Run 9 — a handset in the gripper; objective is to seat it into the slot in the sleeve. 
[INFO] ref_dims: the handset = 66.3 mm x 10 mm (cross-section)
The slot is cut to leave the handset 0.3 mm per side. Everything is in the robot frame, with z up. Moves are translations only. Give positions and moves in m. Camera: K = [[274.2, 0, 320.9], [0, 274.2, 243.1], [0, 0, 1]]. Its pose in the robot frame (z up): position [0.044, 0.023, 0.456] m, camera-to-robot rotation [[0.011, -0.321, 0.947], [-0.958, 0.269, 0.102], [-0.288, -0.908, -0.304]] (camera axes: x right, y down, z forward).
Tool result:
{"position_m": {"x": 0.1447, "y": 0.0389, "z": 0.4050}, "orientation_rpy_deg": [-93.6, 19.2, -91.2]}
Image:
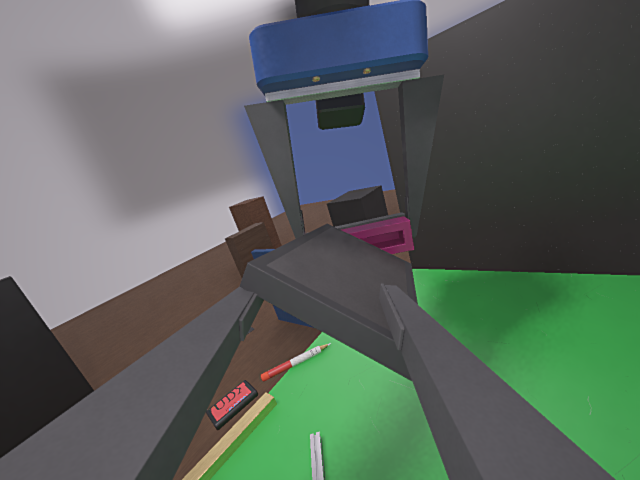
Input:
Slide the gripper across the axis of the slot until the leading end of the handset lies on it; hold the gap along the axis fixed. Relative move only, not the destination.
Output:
{"x": 0.0000, "y": 0.0031, "z": 0.0003}
